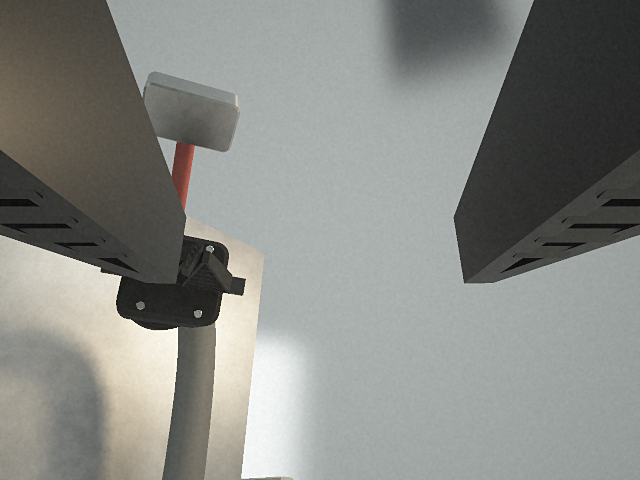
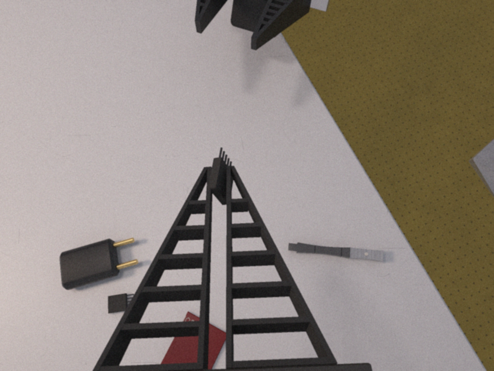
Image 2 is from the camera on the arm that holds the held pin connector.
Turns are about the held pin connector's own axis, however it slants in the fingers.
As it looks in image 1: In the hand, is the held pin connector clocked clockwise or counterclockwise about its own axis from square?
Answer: Clockwise

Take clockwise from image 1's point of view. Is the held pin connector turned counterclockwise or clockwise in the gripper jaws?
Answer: Clockwise

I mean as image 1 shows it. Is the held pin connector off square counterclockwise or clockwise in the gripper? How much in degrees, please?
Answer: Clockwise, 20°

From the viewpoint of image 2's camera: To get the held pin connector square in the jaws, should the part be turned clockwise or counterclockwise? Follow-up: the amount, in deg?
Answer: Clockwise, 20°
